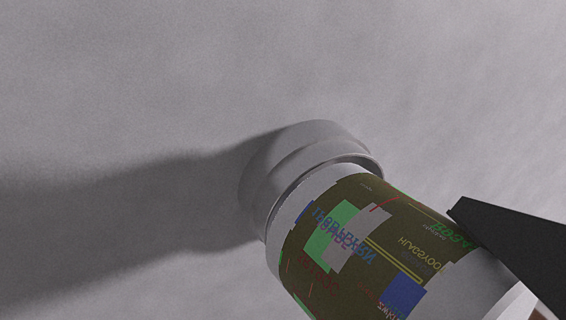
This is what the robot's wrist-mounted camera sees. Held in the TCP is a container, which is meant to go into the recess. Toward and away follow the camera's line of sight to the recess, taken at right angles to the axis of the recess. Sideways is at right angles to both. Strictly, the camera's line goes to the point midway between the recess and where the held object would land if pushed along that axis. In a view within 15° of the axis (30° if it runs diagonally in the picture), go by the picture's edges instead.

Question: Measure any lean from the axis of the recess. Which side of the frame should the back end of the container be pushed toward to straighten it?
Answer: Left

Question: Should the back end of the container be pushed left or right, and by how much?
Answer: Left, 10.3°

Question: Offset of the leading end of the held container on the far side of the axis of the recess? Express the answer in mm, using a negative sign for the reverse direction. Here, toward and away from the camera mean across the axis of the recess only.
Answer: -14.7

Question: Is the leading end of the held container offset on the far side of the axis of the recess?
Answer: No

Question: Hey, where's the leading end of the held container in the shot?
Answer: [320, 222]

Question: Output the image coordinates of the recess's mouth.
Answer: [328, 212]

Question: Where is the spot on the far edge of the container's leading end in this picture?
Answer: [341, 247]

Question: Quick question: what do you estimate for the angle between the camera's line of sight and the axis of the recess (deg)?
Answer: 56.3

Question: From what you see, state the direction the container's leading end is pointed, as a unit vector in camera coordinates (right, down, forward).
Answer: [-0.57, -0.42, 0.71]

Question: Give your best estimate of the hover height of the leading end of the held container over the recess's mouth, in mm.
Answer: 11.4

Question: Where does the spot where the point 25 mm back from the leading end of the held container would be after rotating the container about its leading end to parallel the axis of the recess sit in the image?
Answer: [351, 262]

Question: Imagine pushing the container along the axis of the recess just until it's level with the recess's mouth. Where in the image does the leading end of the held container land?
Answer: [308, 206]
